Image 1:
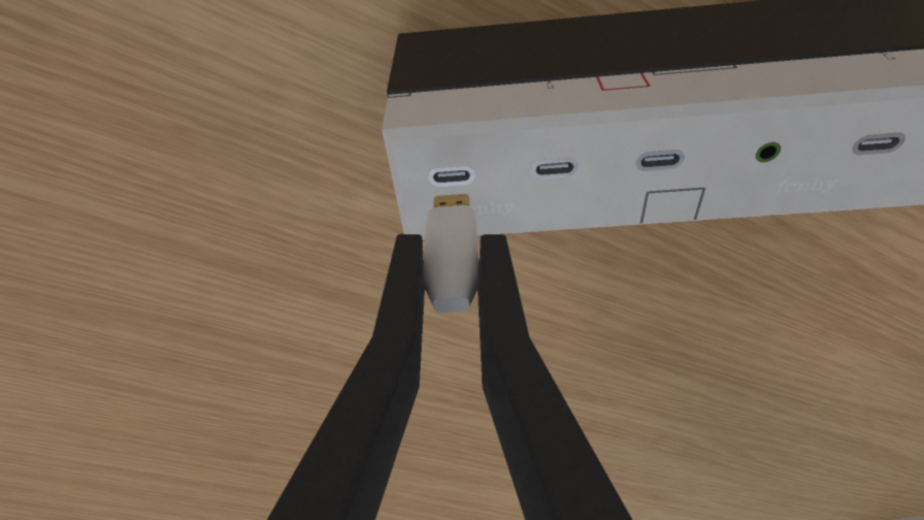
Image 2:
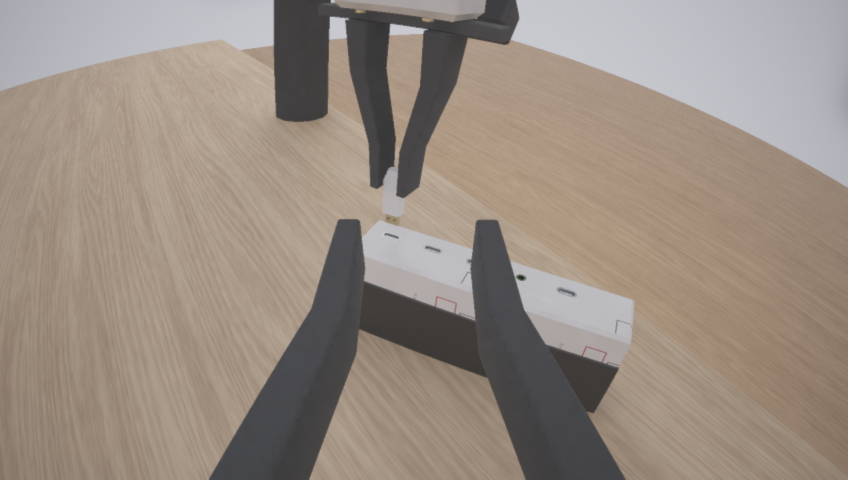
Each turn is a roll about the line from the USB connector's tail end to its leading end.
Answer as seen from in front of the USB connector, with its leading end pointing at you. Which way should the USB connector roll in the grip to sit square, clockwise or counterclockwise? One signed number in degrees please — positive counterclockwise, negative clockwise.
6

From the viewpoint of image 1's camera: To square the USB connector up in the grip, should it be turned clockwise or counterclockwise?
clockwise
